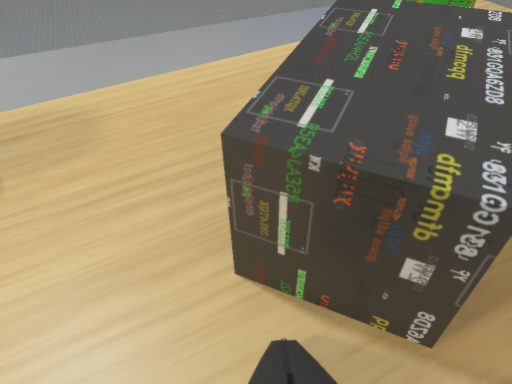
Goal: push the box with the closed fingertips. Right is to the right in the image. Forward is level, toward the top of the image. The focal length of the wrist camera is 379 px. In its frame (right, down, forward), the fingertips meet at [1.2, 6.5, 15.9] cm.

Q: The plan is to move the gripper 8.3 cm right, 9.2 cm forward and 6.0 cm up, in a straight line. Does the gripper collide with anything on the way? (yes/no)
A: yes

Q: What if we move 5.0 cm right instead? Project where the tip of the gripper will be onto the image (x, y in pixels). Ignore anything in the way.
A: [404, 347]
